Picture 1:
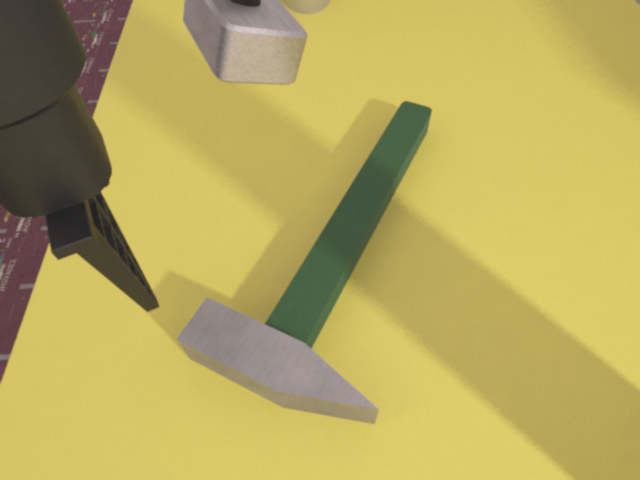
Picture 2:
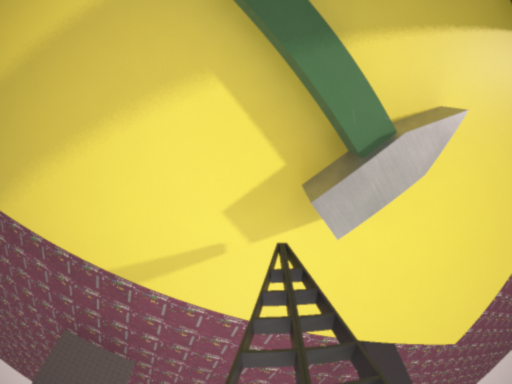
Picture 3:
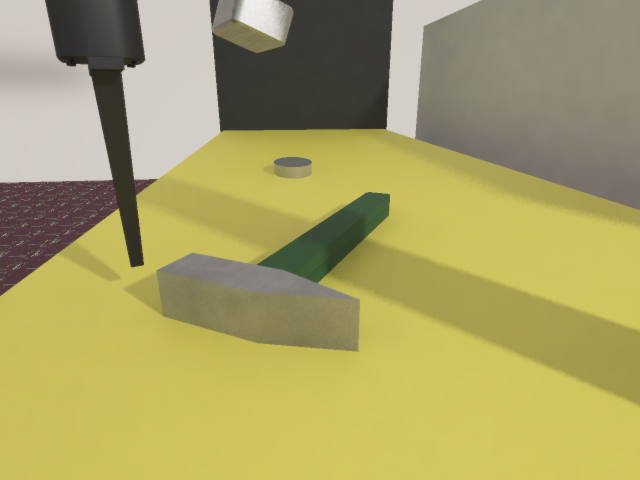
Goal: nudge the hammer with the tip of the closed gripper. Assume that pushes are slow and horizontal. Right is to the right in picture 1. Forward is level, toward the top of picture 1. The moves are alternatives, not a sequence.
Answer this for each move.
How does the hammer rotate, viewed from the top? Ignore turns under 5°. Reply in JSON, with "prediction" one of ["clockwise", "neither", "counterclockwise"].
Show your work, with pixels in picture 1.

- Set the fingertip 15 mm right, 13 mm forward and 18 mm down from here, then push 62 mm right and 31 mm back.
Center of mass: [278, 339]
Path: [187, 300] to [273, 342]
The line of the push goes through the center of mass.
That leaves almost no lever to turn it.
Answer: {"prediction": "neither"}

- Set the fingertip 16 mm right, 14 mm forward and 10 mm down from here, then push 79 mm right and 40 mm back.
Center of mass: [278, 339]
Path: [185, 293] to [301, 349]
Looking along the push, its line passes 1 mm left of the center of mass.
That leaves almost no lever to turn it.
Answer: {"prediction": "neither"}

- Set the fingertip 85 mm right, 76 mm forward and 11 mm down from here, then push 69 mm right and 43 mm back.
Center of mass: [278, 339]
Path: [290, 221] to [387, 268]
Looking along the push, its line passes 83 mm left of the center of mass.
Pushing on the left turns it clockwise.
Answer: {"prediction": "clockwise"}

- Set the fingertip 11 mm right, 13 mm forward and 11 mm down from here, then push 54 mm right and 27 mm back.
Center of mass: [278, 339]
Path: [177, 295] to [254, 332]
Looking along the push, its line passes 2 mm right of the center of mass.
That leaves almost no lever to turn it.
Answer: {"prediction": "neither"}
